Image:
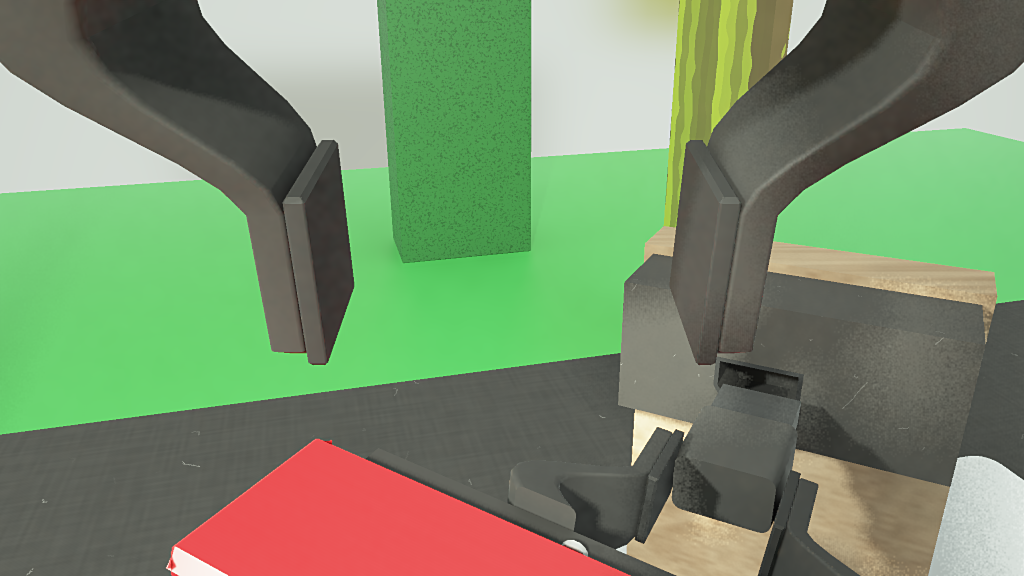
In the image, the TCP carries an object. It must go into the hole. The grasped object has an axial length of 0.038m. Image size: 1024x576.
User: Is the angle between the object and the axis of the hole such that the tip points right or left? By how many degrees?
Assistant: 0°
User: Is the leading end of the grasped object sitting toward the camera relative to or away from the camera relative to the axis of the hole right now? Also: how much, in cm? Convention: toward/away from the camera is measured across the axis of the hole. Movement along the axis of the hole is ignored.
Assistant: Away, 0.2 cm
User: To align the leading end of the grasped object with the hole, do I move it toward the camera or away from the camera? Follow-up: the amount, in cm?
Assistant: Toward, 0.2 cm
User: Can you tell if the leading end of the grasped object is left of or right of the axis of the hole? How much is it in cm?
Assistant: Right, 0.3 cm
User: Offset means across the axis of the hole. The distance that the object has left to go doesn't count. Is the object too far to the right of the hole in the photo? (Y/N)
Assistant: Y
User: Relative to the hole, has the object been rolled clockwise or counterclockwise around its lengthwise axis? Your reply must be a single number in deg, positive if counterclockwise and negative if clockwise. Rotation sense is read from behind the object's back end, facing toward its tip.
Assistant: 0
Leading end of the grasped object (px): (759, 410)
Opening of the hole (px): (756, 388)
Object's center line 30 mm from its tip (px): (730, 474)
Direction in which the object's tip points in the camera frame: [0.47, -0.34, 0.82]
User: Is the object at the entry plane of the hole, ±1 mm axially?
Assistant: No
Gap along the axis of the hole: 0.6 cm
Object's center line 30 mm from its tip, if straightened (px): (731, 474)
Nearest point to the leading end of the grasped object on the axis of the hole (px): (751, 399)
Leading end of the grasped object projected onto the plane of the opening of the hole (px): (763, 399)
